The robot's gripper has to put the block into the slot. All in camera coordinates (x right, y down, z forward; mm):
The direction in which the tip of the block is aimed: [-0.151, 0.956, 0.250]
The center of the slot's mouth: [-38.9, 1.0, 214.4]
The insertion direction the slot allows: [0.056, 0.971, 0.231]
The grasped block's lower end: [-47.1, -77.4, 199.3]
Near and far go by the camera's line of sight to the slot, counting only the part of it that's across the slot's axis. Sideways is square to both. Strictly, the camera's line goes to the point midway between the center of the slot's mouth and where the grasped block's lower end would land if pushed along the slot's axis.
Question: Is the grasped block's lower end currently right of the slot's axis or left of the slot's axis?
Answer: left
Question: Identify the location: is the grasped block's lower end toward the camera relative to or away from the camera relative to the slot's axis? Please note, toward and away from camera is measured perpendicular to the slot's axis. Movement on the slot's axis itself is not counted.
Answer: away
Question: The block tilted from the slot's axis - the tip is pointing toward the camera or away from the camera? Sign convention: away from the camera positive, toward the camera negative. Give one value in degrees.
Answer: 4
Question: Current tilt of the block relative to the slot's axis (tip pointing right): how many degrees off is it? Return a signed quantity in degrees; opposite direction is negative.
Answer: -11
